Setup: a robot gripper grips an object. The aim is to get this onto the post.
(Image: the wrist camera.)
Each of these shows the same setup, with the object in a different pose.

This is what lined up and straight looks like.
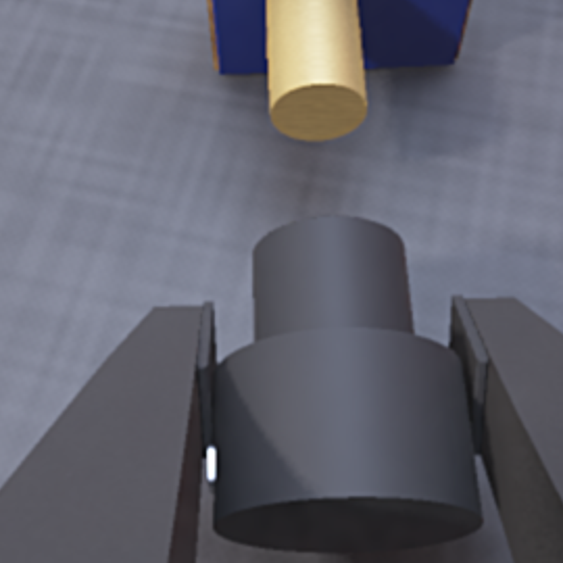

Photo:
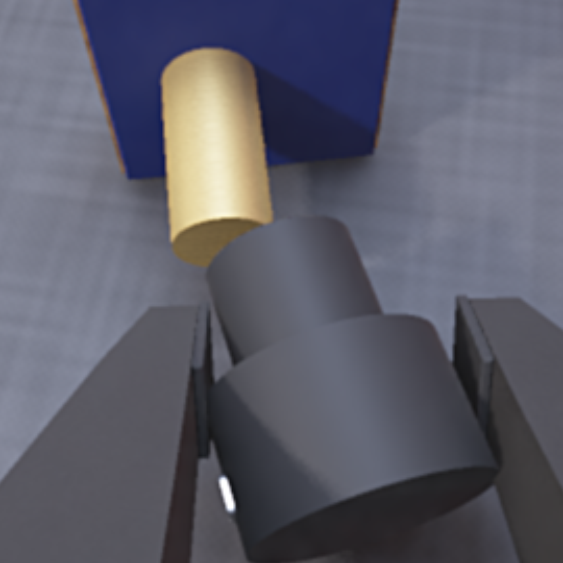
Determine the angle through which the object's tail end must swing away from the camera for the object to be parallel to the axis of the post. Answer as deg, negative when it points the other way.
0
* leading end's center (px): [277, 257]
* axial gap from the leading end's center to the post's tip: 3.2 mm

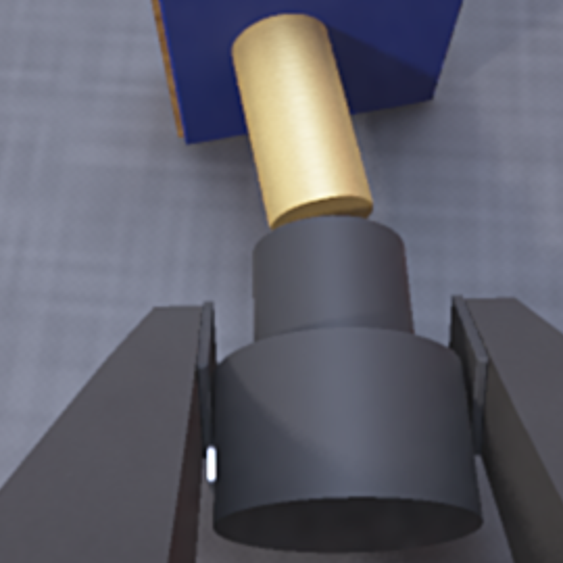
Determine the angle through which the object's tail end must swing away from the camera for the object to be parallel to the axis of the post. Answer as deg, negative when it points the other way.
+8
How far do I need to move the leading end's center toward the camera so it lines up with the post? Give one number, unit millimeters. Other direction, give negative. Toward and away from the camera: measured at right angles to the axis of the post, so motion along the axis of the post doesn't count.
+1.8
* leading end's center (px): [327, 252]
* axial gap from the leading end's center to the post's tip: 4.9 mm

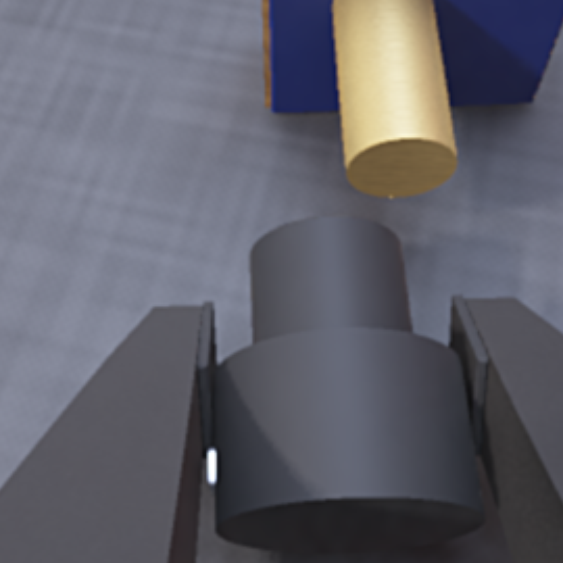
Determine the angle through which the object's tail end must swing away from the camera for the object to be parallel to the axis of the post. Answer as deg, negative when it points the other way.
0
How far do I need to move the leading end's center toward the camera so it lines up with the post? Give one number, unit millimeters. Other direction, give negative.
+8.6
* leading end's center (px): [324, 252]
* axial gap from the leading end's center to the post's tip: 8.1 mm

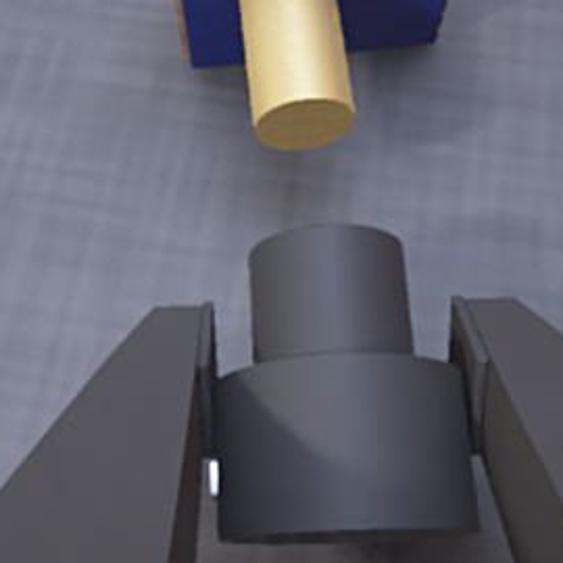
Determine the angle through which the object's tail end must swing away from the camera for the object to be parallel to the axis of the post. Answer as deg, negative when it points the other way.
-2
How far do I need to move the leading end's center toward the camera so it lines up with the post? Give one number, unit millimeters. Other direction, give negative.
+1.7
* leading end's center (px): [324, 252]
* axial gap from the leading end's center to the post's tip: 21.1 mm
